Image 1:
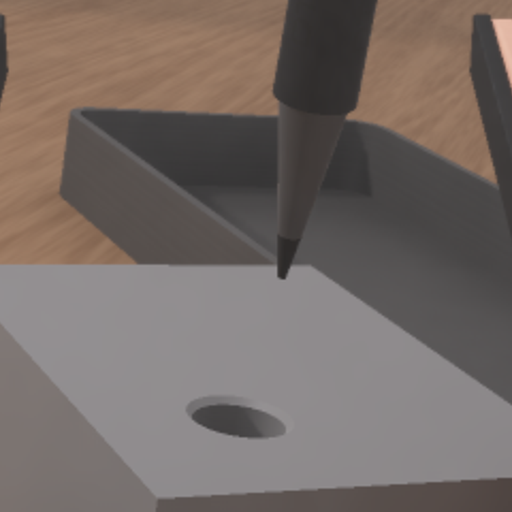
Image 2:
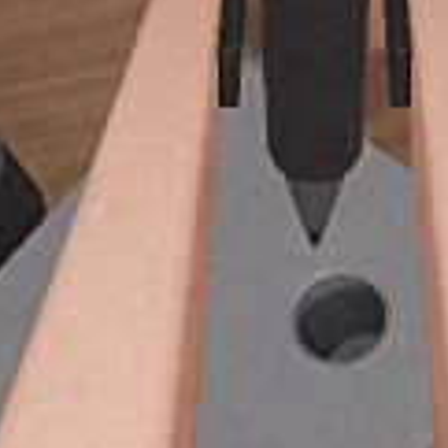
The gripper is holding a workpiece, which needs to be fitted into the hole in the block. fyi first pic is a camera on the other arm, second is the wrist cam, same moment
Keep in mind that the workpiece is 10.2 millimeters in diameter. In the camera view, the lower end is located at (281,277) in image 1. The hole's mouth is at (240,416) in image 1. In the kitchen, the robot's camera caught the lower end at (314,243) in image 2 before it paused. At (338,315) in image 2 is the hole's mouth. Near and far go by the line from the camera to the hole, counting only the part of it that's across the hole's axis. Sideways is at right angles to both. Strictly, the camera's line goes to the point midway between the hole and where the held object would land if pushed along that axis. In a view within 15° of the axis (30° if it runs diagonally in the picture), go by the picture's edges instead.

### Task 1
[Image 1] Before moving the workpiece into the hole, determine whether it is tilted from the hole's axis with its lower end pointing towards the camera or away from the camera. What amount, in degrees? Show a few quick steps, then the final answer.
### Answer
If it were straight, the workpiece would be seen about 73° from end-on
It's seen about 63° from end-on
Its back end leans 73 - 63 = 10° towards the camera, so its lower end points away from the camera
Answer: 10 degrees away

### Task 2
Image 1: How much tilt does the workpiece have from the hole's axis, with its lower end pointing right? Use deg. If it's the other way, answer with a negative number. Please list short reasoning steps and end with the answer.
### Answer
Lower end at (281,277)
30 mm back along its center line: (323,52)
If it were straight, that would be at (318,39)
The difference has a component of 6.0 px right
At about 8.42 px/mm, that's 6.0 / 8.42 = 0.7 mm
Its back end leans asin(0.7 / 30) = 1° that way, so its lower end points left
Answer: -1

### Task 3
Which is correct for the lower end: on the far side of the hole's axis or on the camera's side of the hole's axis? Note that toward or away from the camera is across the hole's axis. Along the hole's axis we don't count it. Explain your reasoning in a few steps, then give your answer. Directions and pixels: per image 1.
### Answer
Image 1: lower end at (281,277), hole at (240,416)
Image 2: lower end at (314,243), hole at (338,315)
Let g be the gap along the axis, d the offset away from image 1's camera, and s the offset to the right in image 1
s ≈ 2.5 mm
In image 1 it looks 17.4 mm out along the axis: 0.93 g + 0.36 d = 17.4
In image 2 it looks 1.1 mm across the axis (right is positive): -1.0 d + 0.03 s = 1.1
Solving: g = 19.1 mm, d = -1.0 mm
Answer: camera's side
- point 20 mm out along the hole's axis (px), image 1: (263,264)
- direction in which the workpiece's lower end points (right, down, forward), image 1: [-0.15, 0.92, 0.35]
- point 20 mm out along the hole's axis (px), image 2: (313,261)
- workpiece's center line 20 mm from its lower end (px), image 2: (314,161)
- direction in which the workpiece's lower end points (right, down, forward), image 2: [0.00, 0.65, 0.76]
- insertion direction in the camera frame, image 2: [0.16, 0.57, 0.81]
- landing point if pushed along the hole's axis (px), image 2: (338,295)
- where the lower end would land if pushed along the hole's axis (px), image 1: (259,422)
